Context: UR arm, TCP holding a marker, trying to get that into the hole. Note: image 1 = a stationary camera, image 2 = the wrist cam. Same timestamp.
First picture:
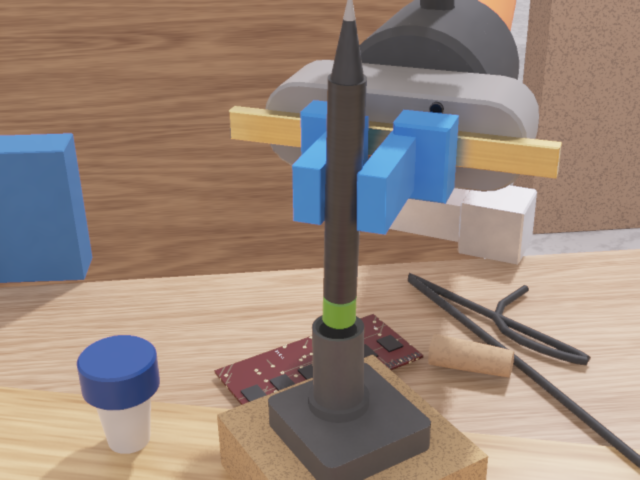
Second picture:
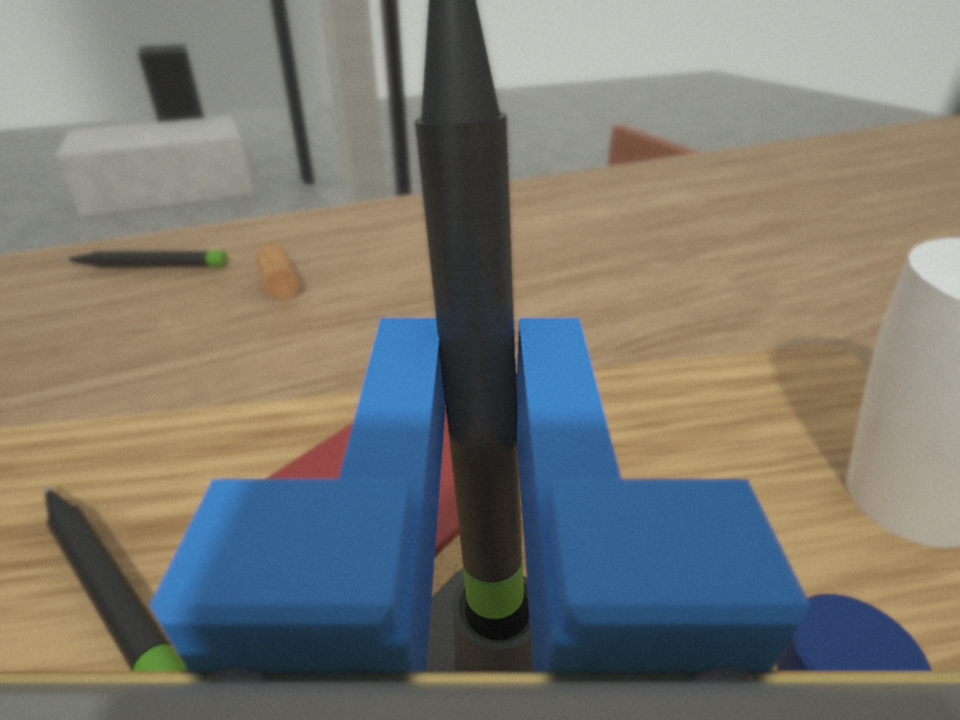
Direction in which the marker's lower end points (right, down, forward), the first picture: [-0.02, 0.83, 0.55]
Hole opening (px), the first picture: (338, 326)
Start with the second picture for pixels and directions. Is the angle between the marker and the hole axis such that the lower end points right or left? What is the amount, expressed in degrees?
Right, 3.7°
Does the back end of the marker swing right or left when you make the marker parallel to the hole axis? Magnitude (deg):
Right, 3.7°
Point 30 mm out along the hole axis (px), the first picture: (337, 250)
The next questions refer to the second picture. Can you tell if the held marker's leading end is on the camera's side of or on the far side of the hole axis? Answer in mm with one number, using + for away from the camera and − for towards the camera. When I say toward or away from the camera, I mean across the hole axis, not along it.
0
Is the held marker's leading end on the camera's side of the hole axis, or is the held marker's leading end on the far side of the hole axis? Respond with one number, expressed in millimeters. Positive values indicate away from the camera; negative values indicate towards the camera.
0
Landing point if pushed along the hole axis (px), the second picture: (494, 604)
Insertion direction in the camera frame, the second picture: [0.00, 0.82, 0.57]
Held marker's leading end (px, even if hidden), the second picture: (495, 596)
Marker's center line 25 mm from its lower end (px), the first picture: (341, 260)
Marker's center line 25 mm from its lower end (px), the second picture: (488, 504)
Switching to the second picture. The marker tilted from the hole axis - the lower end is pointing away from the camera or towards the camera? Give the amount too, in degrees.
Towards, 3.9°
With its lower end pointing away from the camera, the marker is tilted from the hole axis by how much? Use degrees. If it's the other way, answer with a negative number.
-3.9
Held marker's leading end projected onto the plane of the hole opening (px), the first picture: (339, 326)
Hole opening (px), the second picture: (497, 605)
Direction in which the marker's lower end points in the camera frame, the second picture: [0.06, 0.86, 0.50]
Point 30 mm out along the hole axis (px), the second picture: (500, 504)
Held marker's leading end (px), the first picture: (339, 320)
